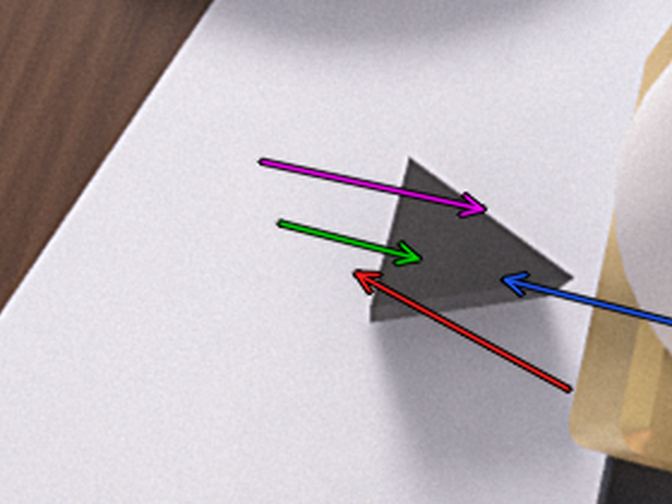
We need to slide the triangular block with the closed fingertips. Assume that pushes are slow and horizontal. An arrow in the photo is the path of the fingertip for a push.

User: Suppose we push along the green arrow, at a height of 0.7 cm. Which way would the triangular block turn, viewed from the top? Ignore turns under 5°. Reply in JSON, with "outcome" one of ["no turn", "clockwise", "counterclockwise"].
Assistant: {"outcome": "no turn"}
